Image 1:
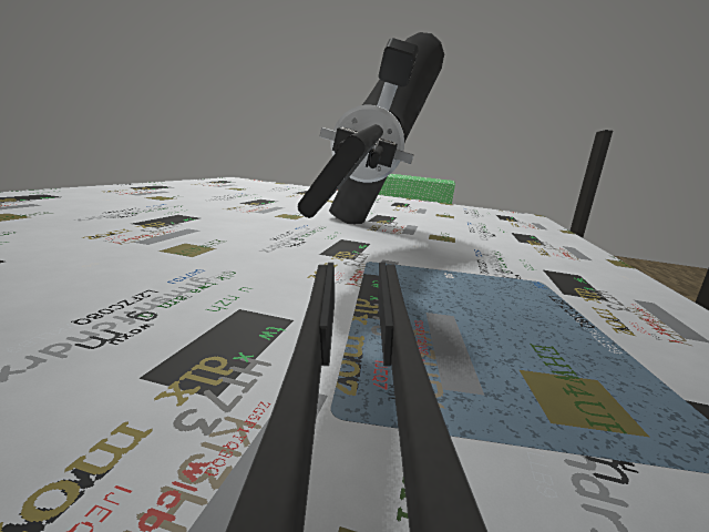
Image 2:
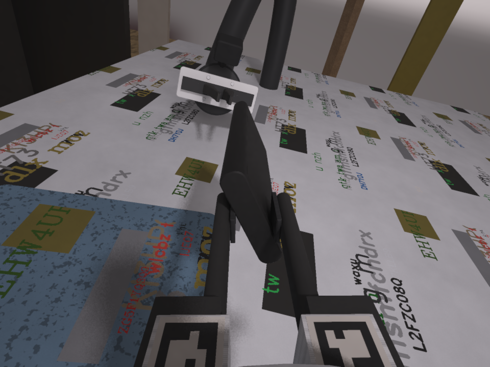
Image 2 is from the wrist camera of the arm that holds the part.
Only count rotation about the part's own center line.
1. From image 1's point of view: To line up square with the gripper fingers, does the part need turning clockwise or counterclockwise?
Counterclockwise
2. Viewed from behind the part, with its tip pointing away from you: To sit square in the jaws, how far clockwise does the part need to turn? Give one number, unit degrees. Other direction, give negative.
+23
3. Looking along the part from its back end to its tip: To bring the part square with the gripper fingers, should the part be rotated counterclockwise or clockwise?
Clockwise
